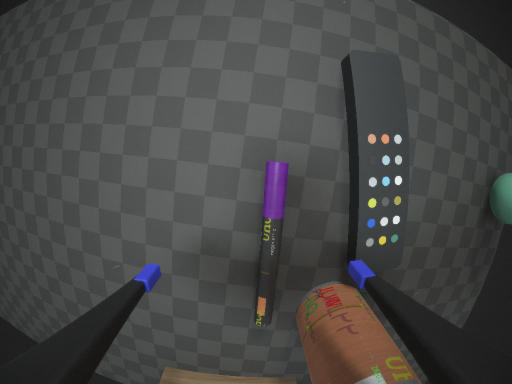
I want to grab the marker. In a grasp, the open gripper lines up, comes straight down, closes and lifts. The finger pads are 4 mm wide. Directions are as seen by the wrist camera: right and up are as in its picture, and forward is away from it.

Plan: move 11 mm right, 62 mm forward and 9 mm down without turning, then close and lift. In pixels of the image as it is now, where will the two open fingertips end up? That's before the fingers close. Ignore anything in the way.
[205, 257] and [331, 253]

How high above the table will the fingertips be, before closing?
15 mm

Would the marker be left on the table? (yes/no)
yes

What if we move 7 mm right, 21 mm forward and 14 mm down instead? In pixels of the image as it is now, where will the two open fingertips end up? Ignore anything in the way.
[185, 281] and [344, 277]

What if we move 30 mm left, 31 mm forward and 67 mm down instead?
[149, 335] and [281, 341]
